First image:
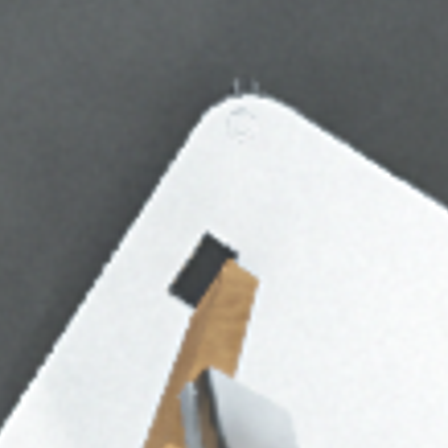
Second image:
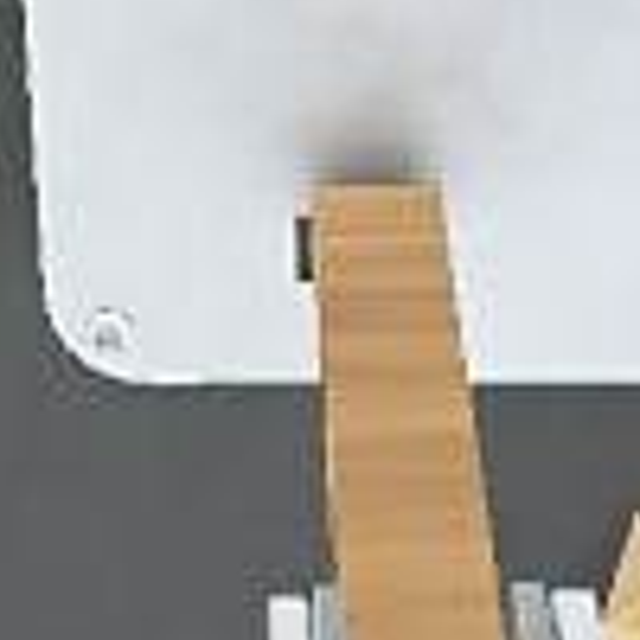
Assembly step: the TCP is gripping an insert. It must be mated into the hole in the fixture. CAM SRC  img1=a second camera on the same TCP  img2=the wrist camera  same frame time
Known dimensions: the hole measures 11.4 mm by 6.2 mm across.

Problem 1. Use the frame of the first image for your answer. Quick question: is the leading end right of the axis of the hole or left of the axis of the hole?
right
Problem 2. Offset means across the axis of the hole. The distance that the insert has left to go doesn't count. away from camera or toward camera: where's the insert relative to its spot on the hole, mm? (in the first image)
away from camera, 3 mm
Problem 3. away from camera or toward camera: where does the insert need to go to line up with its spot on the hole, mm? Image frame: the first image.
toward camera, 3 mm
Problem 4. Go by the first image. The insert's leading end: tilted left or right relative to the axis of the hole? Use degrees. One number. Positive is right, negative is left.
4
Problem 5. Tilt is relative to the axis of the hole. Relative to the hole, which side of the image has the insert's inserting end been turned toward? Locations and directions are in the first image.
Right
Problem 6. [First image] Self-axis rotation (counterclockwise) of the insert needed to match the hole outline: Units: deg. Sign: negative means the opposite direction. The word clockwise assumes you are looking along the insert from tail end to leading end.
0
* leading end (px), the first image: [225, 297]
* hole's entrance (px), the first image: [203, 274]
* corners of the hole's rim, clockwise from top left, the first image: [206, 233], [240, 254], [200, 313], [167, 293]
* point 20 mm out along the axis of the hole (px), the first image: [198, 310]
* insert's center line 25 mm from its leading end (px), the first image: [209, 347]
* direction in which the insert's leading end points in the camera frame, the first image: [0.18, -0.37, 0.91]
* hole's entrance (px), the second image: [365, 251]
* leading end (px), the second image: [375, 215]
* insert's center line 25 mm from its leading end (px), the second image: [393, 385]
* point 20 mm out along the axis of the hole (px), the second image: [368, 375]
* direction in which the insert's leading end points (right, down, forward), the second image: [-0.01, -0.65, 0.76]
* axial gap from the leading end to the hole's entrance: 2 mm
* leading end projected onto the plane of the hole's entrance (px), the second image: [374, 204]
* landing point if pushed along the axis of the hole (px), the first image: [225, 293]
